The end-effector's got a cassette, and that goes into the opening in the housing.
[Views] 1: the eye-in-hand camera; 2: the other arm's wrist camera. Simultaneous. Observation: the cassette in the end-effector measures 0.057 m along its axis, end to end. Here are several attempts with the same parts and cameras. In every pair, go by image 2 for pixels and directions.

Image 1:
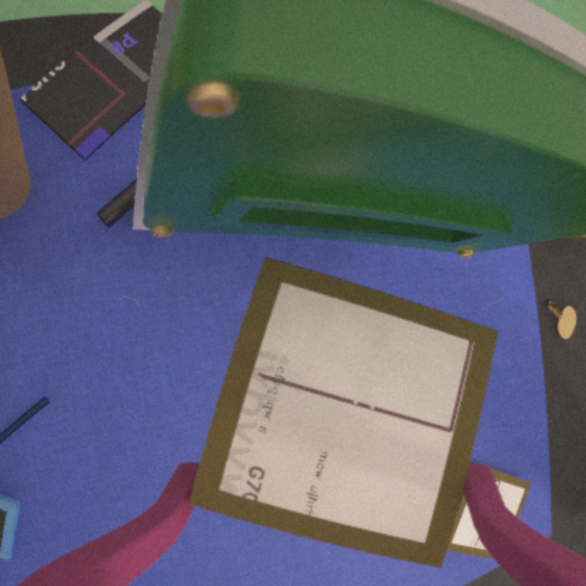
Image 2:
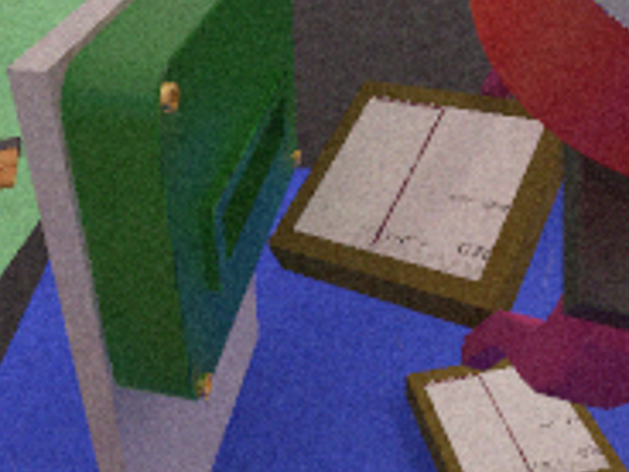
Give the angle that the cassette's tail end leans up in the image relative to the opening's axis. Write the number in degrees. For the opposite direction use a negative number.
-6
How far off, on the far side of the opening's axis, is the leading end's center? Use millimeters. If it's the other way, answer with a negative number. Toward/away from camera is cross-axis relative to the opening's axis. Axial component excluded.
2.1
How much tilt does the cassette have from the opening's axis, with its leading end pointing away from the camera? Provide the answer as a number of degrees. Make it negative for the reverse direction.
21
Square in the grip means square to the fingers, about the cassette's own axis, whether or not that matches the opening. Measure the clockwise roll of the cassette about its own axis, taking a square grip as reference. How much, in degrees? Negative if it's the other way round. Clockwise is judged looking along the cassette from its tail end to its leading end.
10

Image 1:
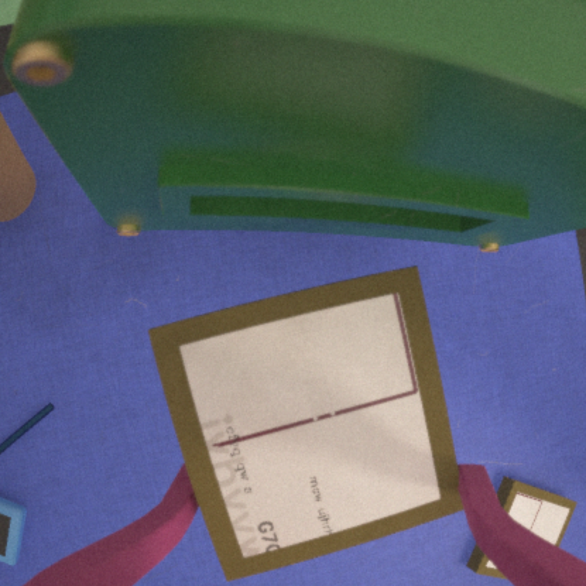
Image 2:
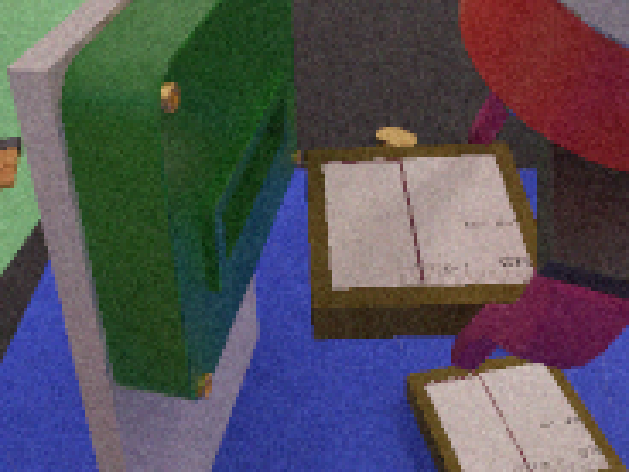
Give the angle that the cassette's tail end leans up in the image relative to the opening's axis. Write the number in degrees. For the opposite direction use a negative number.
8
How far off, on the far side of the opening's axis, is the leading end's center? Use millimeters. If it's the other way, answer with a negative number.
-1.1
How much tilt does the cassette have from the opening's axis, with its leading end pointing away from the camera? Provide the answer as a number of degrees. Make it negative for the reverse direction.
-10
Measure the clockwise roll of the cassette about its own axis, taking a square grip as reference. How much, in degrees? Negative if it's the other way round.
14

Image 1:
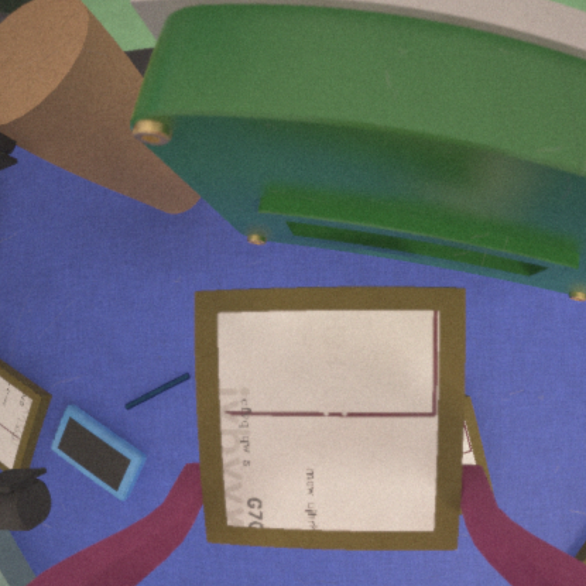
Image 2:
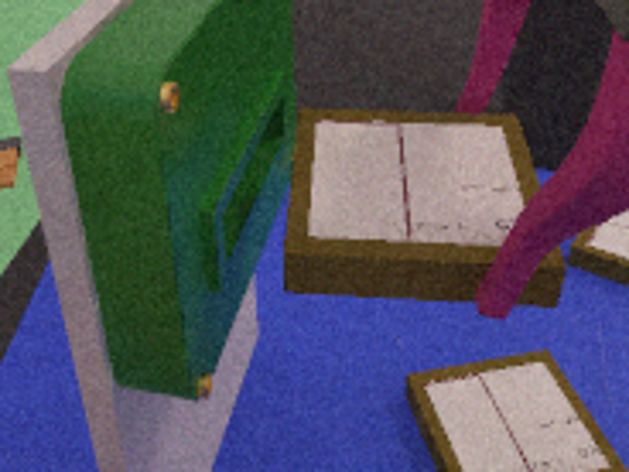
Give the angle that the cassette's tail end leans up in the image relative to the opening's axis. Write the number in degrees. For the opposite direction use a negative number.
4
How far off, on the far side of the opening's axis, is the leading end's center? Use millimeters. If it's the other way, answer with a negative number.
-19.1
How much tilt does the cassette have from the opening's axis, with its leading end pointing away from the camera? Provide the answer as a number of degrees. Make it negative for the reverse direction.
-9
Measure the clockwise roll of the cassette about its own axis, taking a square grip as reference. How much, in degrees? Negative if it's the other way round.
-2
